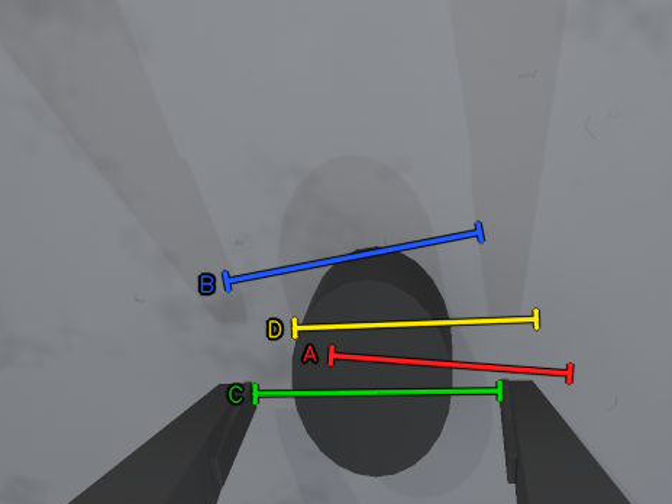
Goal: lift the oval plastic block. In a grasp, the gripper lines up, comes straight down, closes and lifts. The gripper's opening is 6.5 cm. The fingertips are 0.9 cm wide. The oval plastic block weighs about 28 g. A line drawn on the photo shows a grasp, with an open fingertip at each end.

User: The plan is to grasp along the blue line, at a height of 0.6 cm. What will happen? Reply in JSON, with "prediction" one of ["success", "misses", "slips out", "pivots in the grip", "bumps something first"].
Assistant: {"prediction": "slips out"}
